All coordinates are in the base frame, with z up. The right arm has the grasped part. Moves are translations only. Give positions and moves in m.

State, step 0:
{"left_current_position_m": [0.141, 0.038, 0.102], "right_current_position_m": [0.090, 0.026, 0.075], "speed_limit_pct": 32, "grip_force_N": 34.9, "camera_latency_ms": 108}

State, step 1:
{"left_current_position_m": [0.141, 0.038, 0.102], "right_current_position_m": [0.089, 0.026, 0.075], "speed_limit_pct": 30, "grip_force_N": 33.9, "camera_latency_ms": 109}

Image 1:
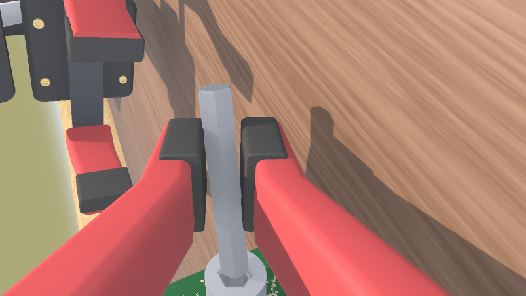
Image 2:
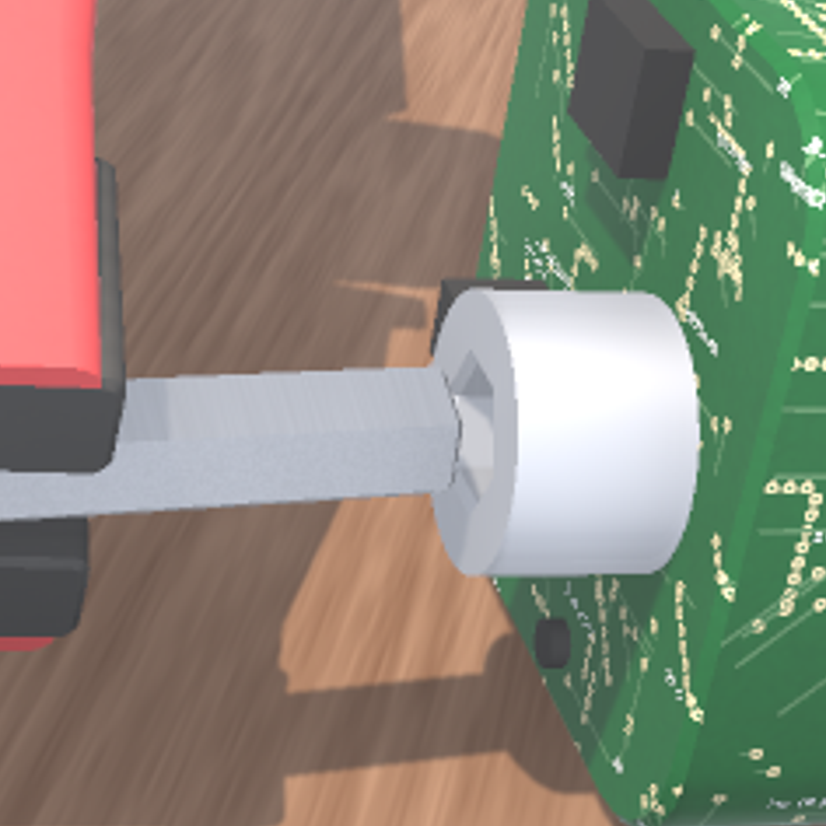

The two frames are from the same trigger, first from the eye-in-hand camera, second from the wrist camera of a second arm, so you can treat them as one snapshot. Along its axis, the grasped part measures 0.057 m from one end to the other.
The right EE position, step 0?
[0.090, 0.026, 0.075]
